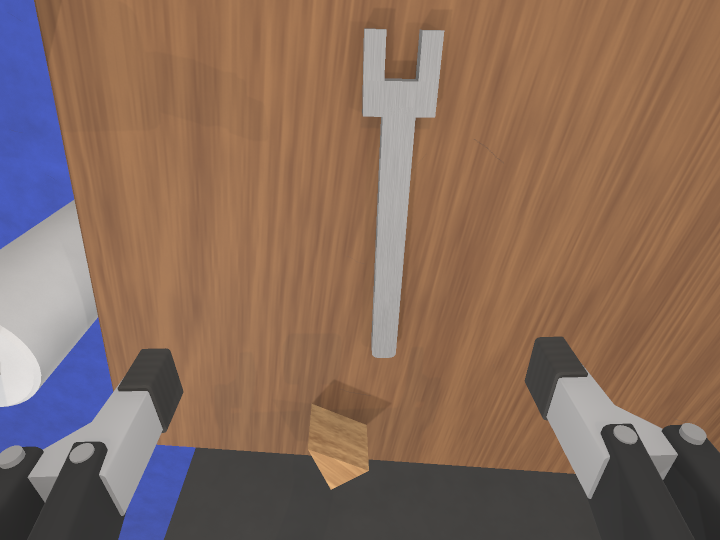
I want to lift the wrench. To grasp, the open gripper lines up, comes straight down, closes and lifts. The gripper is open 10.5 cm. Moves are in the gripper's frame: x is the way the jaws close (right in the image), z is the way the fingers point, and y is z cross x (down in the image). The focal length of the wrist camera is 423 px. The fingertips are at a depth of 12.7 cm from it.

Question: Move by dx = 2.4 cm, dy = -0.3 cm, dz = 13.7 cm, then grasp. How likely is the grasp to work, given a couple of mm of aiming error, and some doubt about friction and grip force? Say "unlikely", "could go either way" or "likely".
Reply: likely

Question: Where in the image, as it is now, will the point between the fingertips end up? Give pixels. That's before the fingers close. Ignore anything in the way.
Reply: (392, 192)
